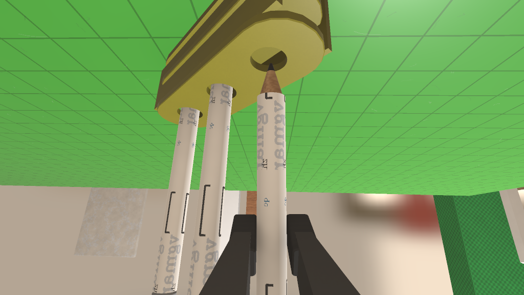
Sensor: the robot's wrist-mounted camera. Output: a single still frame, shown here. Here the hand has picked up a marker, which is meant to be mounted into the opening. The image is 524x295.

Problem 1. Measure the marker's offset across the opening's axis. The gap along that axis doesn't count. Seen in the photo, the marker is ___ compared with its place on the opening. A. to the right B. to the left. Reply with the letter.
A

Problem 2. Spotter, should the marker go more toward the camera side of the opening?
No

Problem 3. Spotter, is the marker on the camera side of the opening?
Yes

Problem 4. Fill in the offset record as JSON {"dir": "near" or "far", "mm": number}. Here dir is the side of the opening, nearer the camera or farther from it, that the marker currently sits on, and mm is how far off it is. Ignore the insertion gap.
{"dir": "near", "mm": 1.0}

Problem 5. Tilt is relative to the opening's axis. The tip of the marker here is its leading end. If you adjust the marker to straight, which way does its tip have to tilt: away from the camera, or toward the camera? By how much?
Away from the camera, 12 degrees

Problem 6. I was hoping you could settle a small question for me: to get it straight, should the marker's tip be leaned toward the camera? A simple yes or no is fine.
No
